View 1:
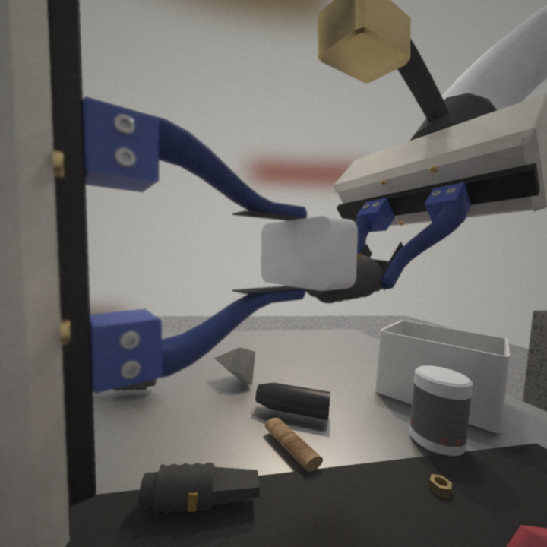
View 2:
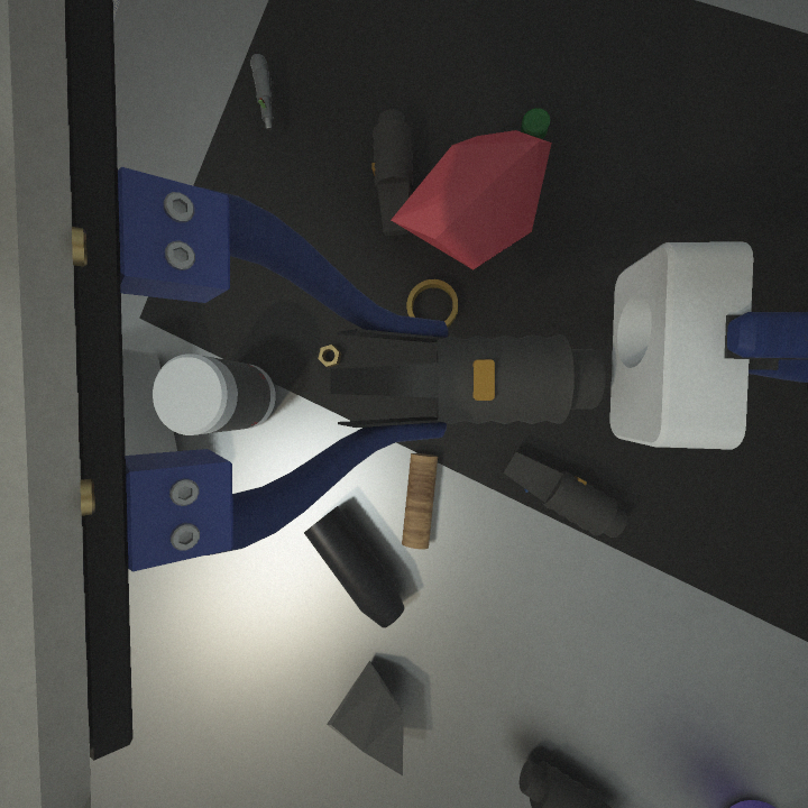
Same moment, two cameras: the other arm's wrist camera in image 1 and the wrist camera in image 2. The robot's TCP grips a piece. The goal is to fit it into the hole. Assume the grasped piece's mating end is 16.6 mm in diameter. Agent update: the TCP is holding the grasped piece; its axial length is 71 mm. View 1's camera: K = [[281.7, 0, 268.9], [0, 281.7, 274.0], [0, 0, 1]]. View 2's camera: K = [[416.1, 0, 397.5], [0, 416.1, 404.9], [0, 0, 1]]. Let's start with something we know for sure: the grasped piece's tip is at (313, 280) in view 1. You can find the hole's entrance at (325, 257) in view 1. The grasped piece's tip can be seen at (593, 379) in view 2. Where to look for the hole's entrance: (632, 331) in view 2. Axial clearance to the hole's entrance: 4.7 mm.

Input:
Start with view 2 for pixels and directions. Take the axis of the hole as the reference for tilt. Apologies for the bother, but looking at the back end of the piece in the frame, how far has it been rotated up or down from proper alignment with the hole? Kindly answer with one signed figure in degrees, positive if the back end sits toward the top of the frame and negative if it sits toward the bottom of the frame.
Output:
-2°

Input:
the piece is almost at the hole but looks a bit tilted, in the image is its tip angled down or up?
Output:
its tip is angled up.

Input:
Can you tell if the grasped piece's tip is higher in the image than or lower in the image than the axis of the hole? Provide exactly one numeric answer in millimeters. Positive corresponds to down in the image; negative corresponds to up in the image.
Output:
12

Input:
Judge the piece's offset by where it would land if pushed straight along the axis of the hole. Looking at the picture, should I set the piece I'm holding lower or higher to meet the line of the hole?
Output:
higher

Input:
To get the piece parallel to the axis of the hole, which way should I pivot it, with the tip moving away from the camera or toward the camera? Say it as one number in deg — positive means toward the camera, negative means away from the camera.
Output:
1

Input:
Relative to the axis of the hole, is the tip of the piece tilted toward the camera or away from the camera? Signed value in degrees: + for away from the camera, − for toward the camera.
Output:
1

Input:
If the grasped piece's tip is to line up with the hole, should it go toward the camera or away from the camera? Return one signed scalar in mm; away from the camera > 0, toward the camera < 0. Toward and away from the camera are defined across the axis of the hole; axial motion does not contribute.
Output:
-11
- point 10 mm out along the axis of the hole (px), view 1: (339, 257)
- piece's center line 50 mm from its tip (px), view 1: (370, 275)
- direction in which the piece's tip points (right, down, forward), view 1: [-0.78, 0.06, -0.62]
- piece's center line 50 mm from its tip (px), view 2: (411, 380)
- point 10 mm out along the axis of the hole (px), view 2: (590, 331)
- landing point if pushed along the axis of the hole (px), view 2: (611, 379)
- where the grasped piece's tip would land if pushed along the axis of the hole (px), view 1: (306, 281)

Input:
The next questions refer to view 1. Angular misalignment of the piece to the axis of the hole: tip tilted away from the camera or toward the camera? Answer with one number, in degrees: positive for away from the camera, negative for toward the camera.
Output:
-2

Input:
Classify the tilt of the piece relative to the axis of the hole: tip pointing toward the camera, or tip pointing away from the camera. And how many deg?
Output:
toward, 2 degrees
